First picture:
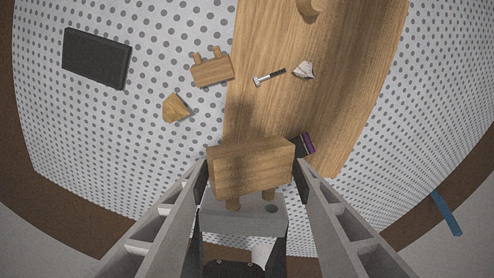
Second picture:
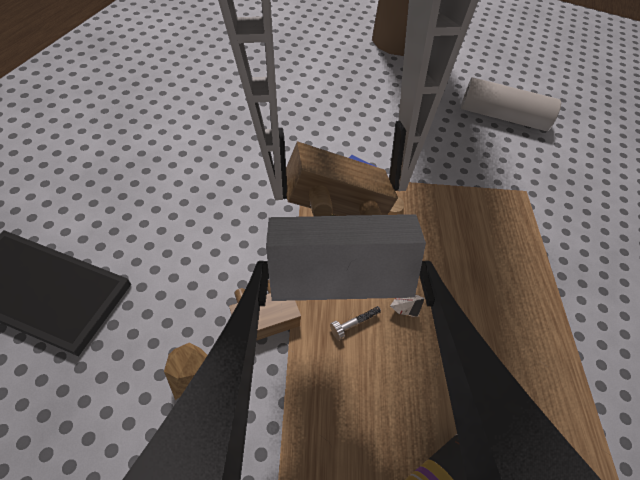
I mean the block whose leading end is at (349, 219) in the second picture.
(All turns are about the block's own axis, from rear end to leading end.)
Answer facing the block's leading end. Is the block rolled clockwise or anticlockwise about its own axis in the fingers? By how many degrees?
Clockwise, 23 degrees
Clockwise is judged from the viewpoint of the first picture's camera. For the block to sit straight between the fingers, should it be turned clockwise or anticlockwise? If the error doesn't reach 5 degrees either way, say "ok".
Clockwise
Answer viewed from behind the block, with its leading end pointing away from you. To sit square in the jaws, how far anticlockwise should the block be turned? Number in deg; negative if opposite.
-23
